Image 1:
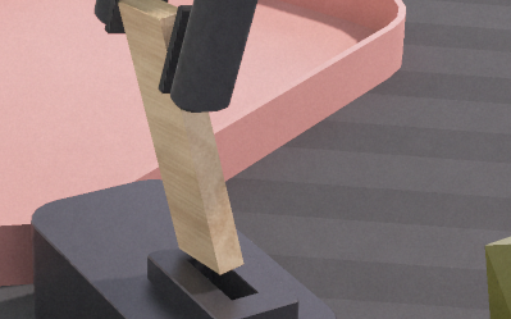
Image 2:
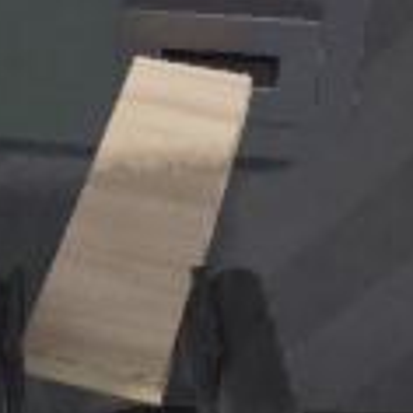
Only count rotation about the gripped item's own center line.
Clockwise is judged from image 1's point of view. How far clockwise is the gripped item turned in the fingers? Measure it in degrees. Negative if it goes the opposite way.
-3
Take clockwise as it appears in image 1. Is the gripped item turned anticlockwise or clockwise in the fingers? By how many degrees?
Anticlockwise, 3°
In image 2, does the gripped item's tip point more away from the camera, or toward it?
Away
